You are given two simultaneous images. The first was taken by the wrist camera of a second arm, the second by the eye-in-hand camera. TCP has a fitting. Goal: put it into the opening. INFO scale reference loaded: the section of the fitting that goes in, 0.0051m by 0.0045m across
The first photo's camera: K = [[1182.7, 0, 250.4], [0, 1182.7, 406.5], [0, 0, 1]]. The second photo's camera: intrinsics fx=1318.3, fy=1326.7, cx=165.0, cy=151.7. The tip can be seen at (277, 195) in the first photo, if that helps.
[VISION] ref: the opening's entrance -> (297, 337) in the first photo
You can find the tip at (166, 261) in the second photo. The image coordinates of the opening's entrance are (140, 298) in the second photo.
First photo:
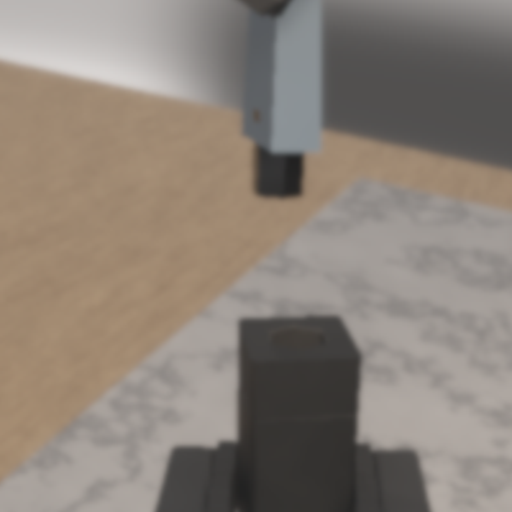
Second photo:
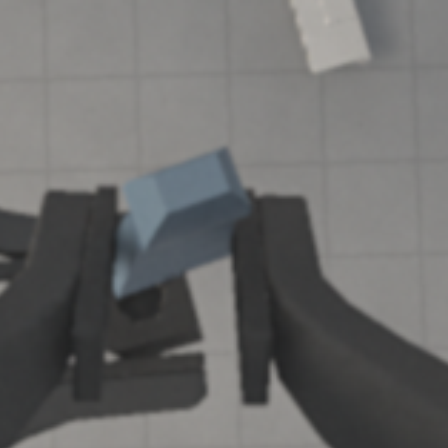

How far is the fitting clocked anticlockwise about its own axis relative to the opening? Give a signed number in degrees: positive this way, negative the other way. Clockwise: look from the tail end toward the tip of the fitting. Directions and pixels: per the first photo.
+5
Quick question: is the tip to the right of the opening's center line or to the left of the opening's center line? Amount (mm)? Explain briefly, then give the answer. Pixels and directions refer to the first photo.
Tip at (277, 195), opening at (297, 337)
Gap along the axis ≈ 12.8 mm
Pushed straight in, it lands at (274, 320)
Its miss has a component of 23.7 px to the left
Scale that way ≈ 10.16 px/mm
Offset = 23.7 / 10.16 = 2.3 mm
Answer: 2.3 mm left
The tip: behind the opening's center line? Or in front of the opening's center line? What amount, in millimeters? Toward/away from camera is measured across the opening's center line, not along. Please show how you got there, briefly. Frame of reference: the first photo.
Tip at (277, 195), opening at (297, 337)
Gap along the axis ≈ 12.8 mm
Pushed straight in, it lands at (274, 320)
Its miss has a component of 15.6 px away from the viewer
Scale that way ≈ 3.71 px/mm
Offset = 15.6 / 3.71 = 4.2 mm
Answer: 4.2 mm behind
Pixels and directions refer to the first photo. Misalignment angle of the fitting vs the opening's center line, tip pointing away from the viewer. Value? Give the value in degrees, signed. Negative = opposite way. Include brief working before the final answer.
If it were straight, the fitting would be seen about 75° from end-on
It's seen about 81° from end-on
Its tail end leans 81 - 75 = 6° away from the viewer, so its tip points toward the viewer
Answer: -6
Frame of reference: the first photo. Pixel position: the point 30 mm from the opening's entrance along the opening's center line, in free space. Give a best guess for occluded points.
(307, 12)
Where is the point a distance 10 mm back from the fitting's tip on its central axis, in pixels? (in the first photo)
(280, 86)
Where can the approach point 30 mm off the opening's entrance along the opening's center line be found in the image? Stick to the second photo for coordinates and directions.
(114, 268)
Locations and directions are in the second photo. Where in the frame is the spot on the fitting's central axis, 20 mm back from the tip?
(174, 236)
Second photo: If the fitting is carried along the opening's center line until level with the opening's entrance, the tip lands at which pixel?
(173, 275)
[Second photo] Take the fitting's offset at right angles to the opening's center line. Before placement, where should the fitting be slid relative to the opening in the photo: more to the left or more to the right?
It should be slid more to the left.
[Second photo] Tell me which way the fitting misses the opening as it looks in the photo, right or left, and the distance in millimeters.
Right, 3.9 millimeters
